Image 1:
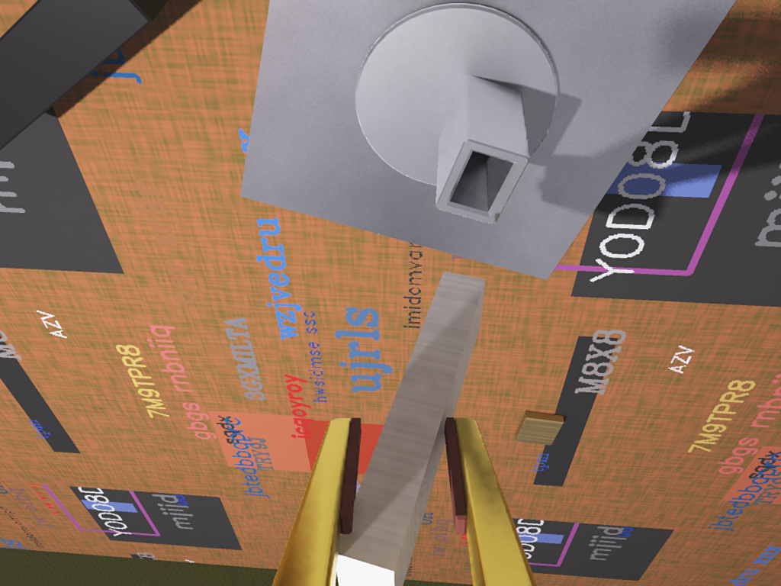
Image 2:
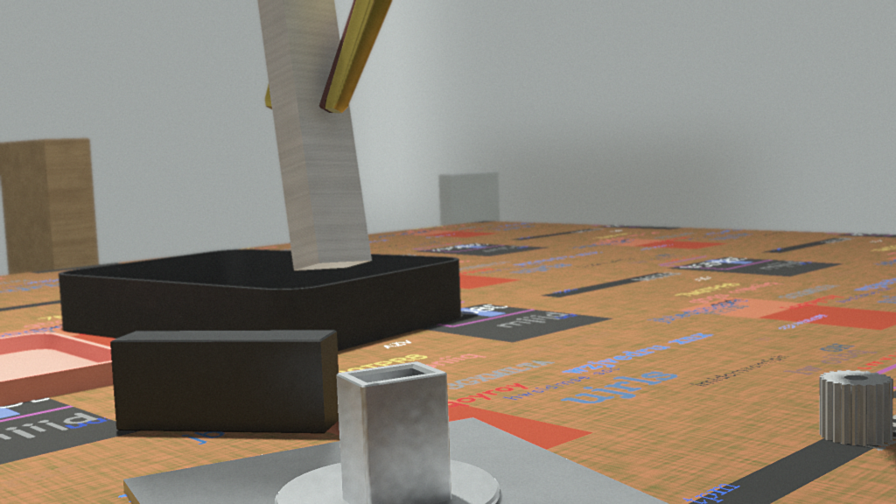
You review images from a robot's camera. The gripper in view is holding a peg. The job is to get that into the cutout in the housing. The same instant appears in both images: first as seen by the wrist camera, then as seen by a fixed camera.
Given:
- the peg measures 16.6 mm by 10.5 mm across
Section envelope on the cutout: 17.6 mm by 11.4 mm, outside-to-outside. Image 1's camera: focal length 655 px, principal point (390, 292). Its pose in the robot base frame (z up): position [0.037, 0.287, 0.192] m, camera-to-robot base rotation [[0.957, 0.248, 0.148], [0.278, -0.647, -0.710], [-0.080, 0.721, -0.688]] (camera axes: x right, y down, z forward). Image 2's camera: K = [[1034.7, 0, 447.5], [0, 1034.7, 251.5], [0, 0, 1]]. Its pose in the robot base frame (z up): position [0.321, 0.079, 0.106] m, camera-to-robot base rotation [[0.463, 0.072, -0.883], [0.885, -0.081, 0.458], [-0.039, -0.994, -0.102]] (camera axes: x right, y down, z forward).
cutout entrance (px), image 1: (480, 184)
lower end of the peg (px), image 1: (462, 299)
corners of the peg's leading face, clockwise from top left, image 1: (443, 271), (485, 279), (480, 326), (441, 318)
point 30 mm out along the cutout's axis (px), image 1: (482, 261)
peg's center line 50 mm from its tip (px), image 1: (406, 462)
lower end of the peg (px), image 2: (333, 265)
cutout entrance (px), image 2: (391, 372)
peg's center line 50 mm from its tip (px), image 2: (306, 72)
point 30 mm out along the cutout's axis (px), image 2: (386, 258)
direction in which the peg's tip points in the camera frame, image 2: [0.15, 0.98, -0.10]
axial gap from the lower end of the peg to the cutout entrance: 29.5 mm
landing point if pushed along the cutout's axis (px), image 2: (339, 381)
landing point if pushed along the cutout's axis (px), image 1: (462, 224)
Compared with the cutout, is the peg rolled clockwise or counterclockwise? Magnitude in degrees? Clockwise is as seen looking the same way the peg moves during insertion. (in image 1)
counterclockwise, 17.6°
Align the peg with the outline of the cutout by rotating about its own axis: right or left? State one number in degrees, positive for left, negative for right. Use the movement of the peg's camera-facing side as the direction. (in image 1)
-17.6
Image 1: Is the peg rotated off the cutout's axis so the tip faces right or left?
right
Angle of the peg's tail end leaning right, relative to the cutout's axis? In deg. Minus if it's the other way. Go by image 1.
-12.5
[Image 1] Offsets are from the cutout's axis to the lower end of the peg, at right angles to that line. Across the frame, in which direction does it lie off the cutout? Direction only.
left
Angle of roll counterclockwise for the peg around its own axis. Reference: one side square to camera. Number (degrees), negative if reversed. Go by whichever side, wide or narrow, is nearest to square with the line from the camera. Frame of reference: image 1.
10.1
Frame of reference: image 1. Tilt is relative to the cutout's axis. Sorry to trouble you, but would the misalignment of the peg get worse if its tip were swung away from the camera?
Yes
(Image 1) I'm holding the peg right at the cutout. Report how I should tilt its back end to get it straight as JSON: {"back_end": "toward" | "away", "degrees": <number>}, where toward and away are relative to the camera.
{"back_end": "away", "degrees": 4.7}
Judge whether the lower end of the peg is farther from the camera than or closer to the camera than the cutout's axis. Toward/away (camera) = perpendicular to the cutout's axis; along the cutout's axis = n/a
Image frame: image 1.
farther
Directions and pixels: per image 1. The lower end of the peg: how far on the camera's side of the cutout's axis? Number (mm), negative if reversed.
-13.8
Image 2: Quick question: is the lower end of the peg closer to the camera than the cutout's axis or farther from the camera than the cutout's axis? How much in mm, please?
closer, 6.0 mm
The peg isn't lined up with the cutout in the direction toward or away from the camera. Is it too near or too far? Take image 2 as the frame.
Too near
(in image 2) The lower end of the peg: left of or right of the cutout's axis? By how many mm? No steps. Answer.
left, 13.4 mm
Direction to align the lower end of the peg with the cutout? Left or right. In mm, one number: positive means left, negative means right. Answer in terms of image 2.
-13.4
